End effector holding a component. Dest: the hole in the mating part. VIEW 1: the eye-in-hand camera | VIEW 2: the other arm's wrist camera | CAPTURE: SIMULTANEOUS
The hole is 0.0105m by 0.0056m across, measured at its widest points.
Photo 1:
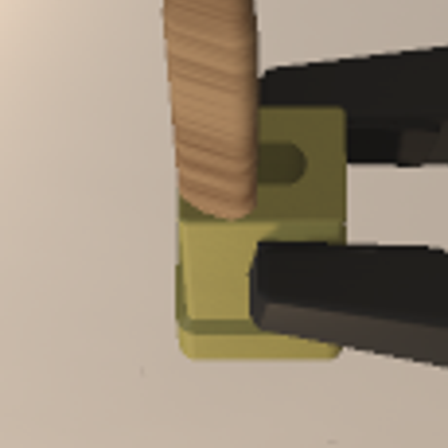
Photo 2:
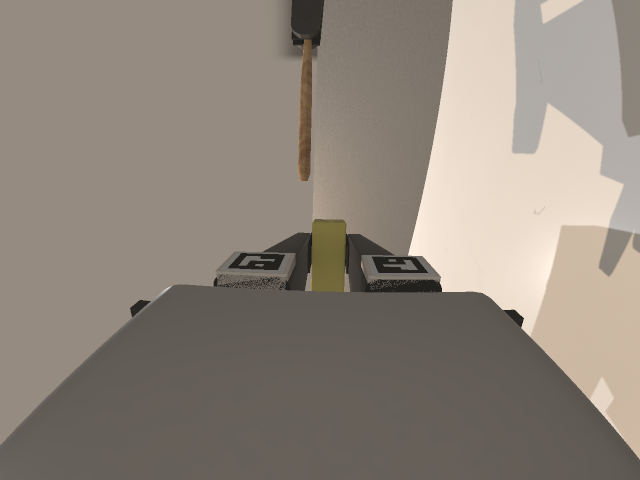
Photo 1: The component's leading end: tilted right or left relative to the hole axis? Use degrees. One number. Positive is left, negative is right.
0
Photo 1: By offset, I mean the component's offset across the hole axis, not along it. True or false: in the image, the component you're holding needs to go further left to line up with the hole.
False
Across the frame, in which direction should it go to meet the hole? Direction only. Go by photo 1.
right
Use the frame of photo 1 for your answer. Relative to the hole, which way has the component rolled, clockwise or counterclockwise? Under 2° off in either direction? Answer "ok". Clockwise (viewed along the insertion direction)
Clockwise
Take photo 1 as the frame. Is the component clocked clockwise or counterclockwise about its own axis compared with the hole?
Clockwise
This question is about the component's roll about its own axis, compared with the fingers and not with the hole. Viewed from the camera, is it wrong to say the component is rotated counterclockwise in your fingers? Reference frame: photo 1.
Yes
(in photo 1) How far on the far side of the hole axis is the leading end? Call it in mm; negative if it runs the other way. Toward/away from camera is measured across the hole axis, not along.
-12.2
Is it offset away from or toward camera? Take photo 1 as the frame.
Toward
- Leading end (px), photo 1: [218, 205]
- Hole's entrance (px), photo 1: [261, 163]
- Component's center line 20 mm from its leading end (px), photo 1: [215, 133]
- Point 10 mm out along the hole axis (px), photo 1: [262, 130]
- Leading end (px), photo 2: [304, 181]
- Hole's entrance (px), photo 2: [329, 220]
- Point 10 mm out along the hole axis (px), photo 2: [329, 199]
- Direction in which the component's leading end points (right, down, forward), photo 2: [-0.02, 0.99, 0.14]
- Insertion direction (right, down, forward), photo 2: [-0.02, 0.99, 0.14]
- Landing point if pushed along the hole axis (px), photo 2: [303, 219]
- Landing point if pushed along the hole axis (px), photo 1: [221, 262]
